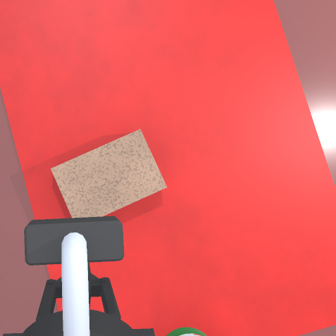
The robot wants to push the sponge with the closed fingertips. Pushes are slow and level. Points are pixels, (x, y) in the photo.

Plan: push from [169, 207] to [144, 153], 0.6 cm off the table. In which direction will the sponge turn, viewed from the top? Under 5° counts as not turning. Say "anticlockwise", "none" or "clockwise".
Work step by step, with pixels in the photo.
In the photo, it goes mostly up.
The center of mass is at [107, 177].
The push's line passes right of the center of mass.
Pushing up, right of the center of mass, turns it counterclockwise.
Answer: anticlockwise
